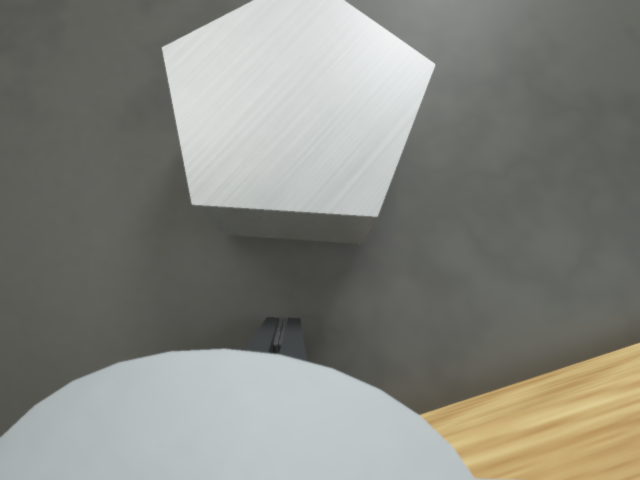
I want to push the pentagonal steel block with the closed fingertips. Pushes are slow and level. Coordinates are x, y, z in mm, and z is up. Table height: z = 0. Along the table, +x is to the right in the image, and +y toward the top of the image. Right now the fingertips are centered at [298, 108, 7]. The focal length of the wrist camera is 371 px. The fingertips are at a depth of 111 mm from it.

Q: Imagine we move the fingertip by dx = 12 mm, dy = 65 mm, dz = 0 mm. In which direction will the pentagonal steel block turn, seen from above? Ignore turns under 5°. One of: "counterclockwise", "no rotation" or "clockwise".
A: counterclockwise

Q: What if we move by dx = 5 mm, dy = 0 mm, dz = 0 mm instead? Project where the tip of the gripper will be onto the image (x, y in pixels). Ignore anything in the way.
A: [302, 331]
